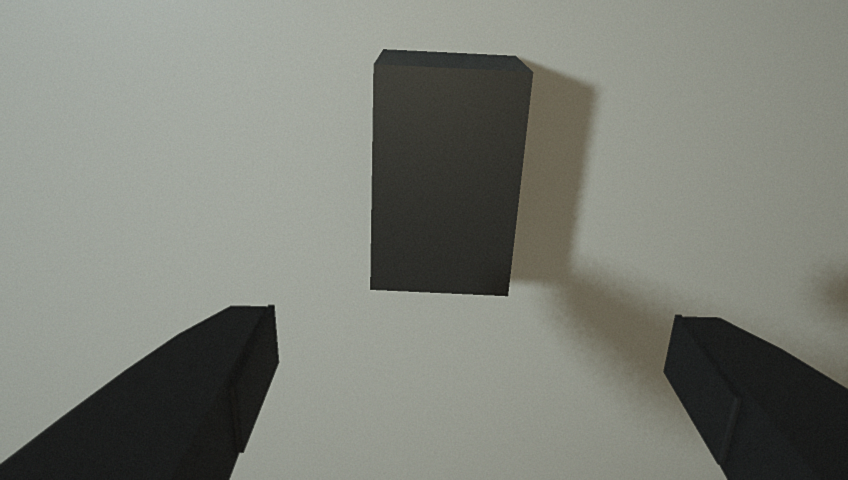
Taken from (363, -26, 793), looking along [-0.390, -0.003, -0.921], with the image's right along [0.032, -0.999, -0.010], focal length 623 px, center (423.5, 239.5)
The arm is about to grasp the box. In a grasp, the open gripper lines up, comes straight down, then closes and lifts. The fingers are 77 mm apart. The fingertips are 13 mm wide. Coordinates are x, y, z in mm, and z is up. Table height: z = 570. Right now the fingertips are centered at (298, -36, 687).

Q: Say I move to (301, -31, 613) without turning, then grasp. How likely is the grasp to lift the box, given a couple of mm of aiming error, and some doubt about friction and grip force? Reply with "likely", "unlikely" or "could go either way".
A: unlikely

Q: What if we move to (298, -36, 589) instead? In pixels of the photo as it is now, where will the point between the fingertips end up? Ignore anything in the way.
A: (455, 184)

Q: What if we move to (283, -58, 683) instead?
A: (569, 391)

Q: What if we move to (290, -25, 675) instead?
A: (414, 336)

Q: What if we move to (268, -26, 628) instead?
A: (422, 317)
